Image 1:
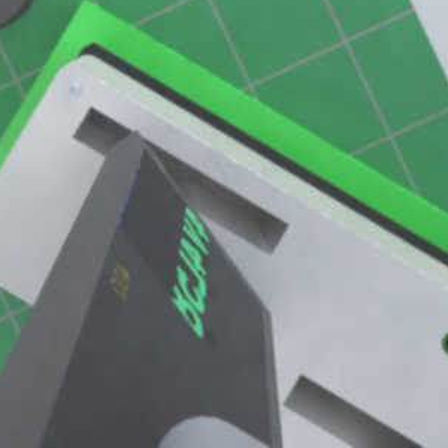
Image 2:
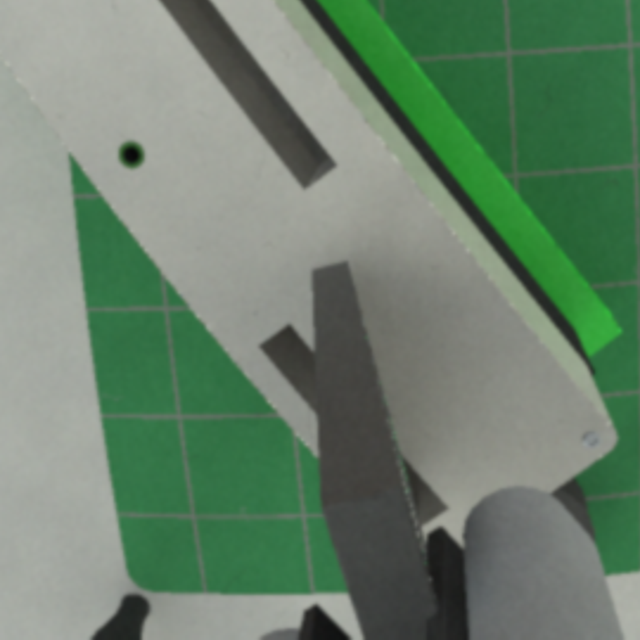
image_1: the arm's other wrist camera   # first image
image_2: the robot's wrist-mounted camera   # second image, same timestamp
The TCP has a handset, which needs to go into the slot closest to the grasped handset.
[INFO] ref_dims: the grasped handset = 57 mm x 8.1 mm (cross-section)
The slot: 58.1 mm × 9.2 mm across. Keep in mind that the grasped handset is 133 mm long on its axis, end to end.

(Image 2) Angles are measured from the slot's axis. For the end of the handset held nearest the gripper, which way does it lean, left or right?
right
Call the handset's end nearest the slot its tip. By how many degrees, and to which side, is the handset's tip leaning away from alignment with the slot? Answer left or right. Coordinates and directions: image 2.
5 degrees, left
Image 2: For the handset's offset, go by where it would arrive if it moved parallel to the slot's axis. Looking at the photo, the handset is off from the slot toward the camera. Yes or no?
Yes
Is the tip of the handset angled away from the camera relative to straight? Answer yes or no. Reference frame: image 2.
yes
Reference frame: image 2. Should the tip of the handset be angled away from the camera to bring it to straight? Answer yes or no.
no
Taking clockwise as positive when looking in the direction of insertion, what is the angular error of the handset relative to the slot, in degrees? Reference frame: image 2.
24°
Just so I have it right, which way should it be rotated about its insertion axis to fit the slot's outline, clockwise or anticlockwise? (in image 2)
Anticlockwise
